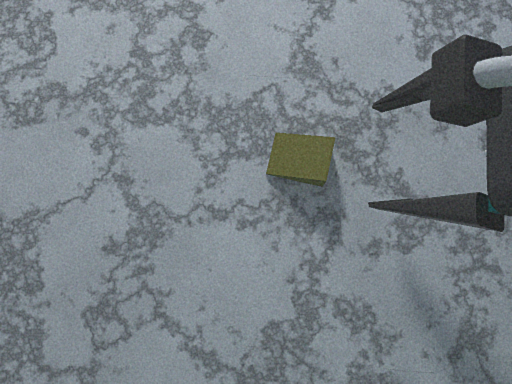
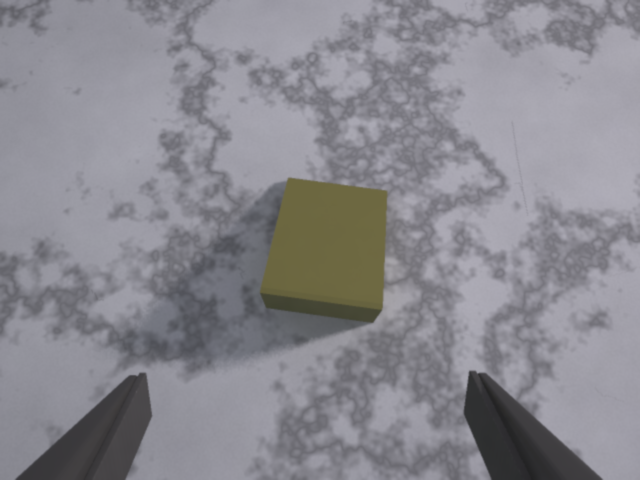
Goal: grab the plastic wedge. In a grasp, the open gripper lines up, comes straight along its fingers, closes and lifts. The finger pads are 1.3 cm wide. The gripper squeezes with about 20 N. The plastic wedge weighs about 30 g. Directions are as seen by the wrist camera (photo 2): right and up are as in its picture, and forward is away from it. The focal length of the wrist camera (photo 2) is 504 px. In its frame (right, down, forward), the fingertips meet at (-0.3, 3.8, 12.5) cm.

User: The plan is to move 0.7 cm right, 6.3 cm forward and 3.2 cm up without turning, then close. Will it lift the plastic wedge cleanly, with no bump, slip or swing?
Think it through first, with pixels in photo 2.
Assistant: Open fingertips: (225, 255) and (435, 255)
Their height above the table: 1.1 cm
Way in: clear.
The fingers overlap it by 2.5 cm from their tips.
Width at the pads: 4.3 cm
Once gripped, the pads press on it head-on.
Weight: about 30 g
Center of mass: (327, 259)
The pads can hold that.
Answer: Yes

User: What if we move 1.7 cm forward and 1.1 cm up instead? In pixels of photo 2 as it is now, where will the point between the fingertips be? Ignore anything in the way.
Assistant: (310, 336)

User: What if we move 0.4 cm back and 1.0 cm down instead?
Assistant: (306, 438)

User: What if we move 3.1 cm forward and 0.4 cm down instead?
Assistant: (310, 374)

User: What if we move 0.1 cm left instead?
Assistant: (305, 394)
